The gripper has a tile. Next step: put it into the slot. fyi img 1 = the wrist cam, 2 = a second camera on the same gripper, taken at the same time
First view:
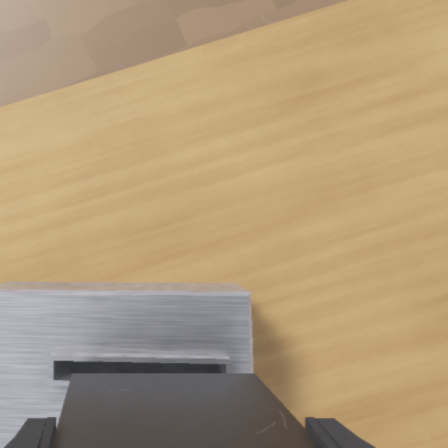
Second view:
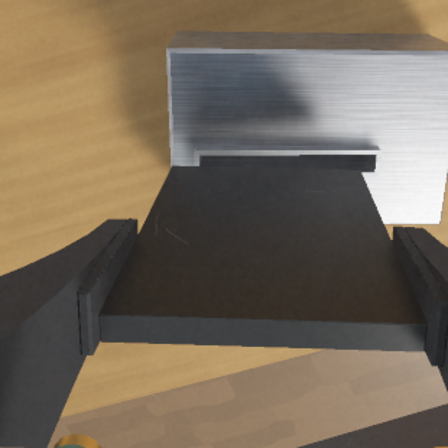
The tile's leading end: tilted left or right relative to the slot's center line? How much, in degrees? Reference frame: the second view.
right, 4°
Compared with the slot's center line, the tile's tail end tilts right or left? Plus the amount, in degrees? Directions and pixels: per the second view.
left, 4°
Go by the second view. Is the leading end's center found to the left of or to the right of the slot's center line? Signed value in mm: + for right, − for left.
-8
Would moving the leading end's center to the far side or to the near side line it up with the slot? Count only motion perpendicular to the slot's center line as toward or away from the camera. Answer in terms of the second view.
far side
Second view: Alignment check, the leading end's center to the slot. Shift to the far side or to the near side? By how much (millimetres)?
far side, 2 mm
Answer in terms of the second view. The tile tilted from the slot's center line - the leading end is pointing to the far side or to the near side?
far side
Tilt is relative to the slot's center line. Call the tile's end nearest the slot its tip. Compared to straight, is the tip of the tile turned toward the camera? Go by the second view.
No
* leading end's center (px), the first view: x=163, y=382
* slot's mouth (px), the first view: x=138, y=372
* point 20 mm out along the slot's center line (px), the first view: x=136, y=389
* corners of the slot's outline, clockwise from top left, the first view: x=53, y=360, x=226, y=364, x=226, y=384, x=53, y=380
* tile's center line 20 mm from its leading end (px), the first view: x=170, y=405
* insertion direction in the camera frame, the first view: [0.08, 0.12, 0.99]
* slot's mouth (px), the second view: x=288, y=164
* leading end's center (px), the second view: x=266, y=176
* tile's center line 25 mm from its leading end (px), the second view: x=265, y=213
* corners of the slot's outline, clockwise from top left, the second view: x=199, y=155, x=376, y=154, x=375, y=172, x=199, y=173
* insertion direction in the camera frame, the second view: [-0.06, -0.33, 0.94]
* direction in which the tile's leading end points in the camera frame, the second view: [0.02, -0.30, 0.95]
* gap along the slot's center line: 11 mm
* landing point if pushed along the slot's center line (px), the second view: x=263, y=163
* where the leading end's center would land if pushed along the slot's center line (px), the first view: x=162, y=374
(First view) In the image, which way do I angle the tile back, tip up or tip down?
Tip down
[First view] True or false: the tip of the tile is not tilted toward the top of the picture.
False
